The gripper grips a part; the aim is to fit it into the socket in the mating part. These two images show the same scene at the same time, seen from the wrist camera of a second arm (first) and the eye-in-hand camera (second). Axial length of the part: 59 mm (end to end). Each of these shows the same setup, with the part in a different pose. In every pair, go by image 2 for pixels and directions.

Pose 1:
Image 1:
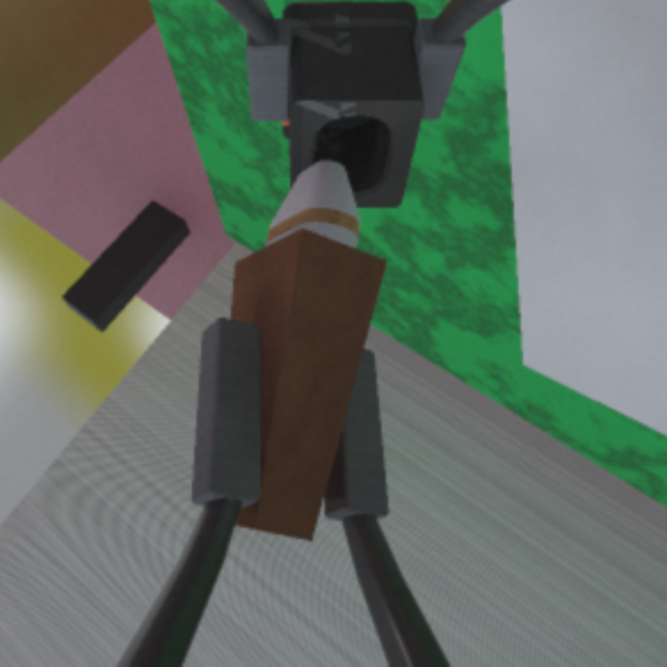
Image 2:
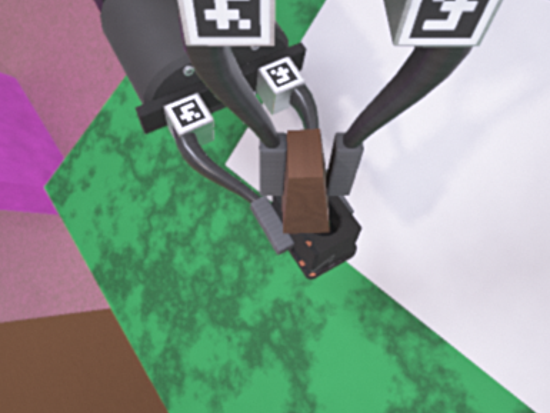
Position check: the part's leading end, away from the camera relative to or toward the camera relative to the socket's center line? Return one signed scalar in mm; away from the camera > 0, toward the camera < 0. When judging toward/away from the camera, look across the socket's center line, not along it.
-4.0
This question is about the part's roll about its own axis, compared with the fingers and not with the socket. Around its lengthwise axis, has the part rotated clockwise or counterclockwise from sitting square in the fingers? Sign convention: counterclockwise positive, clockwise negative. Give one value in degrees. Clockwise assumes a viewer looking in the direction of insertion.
1
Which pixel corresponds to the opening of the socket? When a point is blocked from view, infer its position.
(316, 209)
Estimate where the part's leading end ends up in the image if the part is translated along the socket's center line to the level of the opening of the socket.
(304, 215)
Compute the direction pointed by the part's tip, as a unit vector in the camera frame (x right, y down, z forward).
[0.08, 0.30, 0.95]

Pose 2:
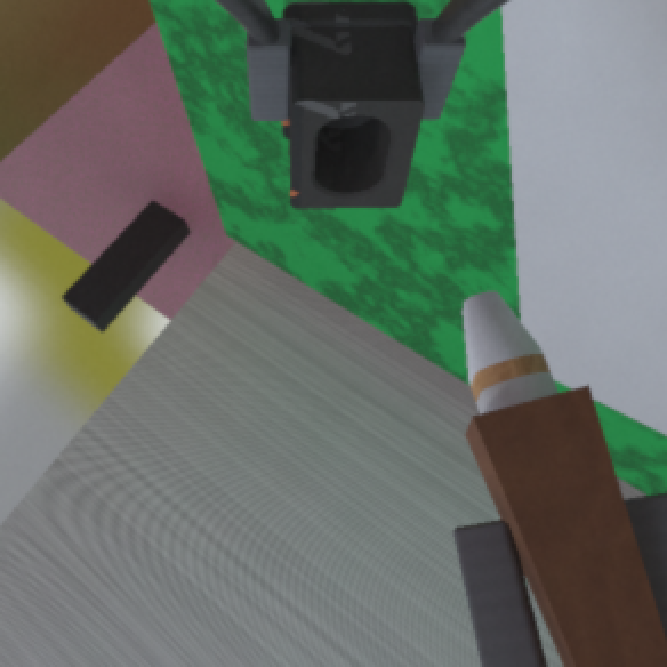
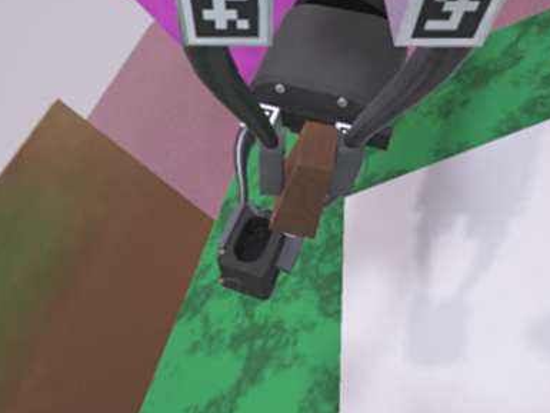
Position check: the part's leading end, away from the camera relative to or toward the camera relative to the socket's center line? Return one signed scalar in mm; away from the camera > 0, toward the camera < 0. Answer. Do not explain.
-9.1
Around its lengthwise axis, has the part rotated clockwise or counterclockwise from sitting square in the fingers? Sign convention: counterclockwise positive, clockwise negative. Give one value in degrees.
-11
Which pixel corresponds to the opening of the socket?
(253, 238)
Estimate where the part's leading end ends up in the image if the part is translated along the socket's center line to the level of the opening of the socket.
(292, 251)
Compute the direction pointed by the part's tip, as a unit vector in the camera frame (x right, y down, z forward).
[-0.09, 0.38, 0.92]
